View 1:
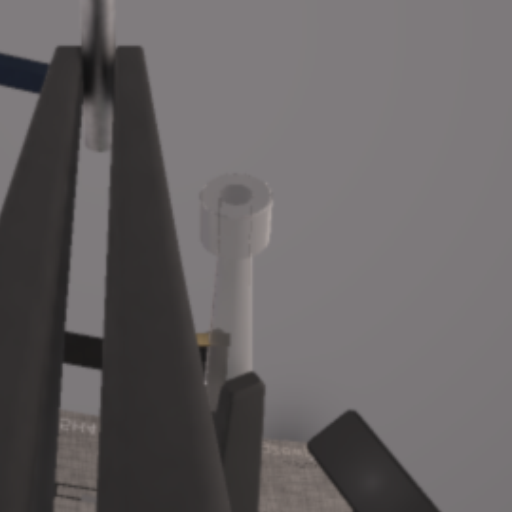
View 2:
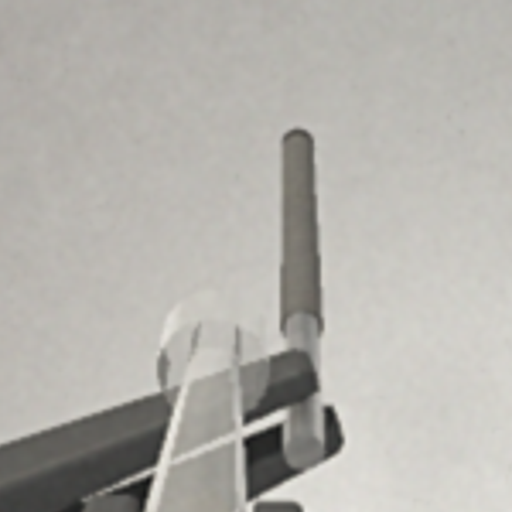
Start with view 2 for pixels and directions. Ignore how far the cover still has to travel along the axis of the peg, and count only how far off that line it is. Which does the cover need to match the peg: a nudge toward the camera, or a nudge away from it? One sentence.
It needs a nudge away from the camera.
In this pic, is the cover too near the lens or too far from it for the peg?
Too near
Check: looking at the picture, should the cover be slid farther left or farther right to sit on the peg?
Farther right
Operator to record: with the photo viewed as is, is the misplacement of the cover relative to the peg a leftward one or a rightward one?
Leftward
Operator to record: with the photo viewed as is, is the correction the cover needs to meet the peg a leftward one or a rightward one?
Rightward
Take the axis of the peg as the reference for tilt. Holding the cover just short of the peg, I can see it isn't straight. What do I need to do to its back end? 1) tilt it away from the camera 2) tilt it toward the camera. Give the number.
1
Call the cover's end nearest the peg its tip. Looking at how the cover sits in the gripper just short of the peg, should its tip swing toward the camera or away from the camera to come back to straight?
Its tip should swing 3° toward the camera.
